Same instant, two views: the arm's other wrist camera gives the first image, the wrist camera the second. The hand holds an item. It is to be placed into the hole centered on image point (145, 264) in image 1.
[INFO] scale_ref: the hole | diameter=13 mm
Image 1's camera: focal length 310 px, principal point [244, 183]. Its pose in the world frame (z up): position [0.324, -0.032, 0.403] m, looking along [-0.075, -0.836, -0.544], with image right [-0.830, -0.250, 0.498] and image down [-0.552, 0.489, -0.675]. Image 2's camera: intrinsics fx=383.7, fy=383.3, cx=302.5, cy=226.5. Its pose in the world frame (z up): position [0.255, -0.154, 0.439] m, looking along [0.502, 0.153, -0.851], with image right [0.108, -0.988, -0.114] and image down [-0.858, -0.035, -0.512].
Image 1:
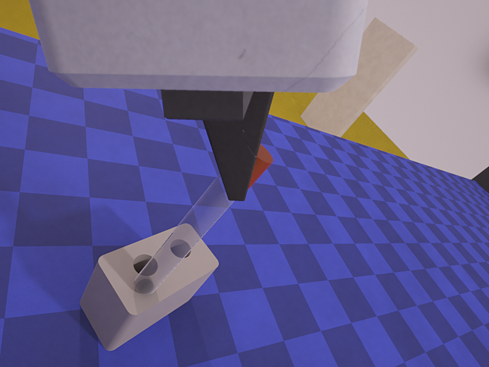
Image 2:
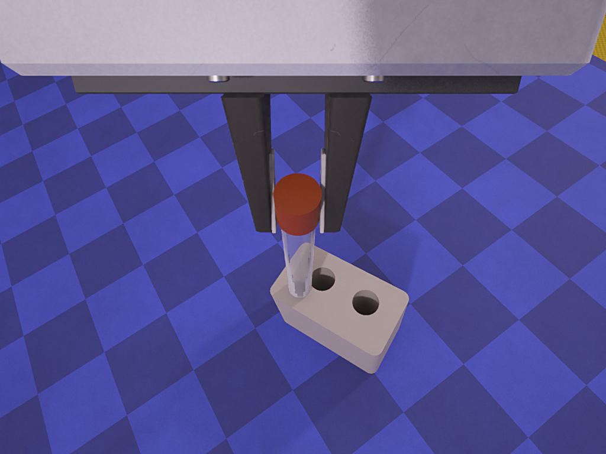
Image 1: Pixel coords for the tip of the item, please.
[144, 285]
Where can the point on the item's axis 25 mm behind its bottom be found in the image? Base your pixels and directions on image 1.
[168, 256]
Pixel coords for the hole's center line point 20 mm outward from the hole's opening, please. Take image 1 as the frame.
[158, 243]
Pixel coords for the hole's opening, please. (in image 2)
[322, 278]
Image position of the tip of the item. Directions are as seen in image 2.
[299, 287]
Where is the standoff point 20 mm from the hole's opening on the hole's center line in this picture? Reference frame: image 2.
[319, 261]
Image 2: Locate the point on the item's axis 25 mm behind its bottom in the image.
[299, 270]
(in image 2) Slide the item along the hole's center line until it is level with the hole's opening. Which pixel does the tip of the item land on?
[300, 287]
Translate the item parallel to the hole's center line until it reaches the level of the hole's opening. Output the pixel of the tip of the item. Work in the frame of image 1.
[143, 286]
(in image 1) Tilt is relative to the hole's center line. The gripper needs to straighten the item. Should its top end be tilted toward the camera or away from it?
toward
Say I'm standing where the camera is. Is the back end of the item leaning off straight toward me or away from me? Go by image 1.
Away
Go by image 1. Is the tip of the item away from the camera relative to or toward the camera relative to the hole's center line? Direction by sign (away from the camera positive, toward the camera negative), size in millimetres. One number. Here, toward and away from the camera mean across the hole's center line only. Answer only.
-11.2
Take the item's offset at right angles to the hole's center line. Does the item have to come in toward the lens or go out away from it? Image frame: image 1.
out
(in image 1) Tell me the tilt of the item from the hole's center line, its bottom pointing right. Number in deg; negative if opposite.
-5.3
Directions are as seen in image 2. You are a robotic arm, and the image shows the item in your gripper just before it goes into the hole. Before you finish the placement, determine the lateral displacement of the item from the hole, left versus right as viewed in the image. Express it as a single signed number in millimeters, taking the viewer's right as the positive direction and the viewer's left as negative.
-12.1 mm
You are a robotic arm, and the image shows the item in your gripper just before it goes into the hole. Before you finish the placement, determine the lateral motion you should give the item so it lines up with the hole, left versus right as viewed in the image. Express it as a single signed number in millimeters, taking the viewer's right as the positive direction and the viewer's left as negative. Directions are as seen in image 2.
+12.1 mm
